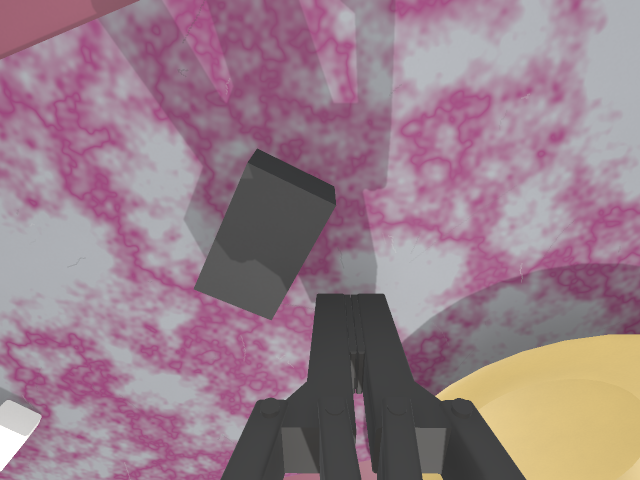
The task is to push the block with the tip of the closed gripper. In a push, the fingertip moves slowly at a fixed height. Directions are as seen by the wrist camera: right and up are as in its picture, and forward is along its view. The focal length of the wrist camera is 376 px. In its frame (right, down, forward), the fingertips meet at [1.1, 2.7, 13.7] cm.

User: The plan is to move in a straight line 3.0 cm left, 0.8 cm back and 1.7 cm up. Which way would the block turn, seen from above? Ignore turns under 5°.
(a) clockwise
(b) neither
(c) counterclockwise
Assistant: a
